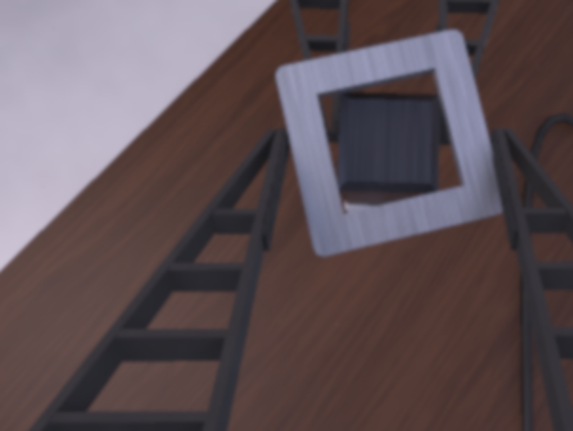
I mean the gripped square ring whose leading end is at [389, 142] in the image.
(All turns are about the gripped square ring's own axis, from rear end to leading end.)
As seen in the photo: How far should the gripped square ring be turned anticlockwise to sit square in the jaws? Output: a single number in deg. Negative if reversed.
-13
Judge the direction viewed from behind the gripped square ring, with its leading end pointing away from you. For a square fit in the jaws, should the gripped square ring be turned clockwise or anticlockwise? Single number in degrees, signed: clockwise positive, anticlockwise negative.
13
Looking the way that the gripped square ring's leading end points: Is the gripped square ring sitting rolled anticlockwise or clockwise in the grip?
anticlockwise
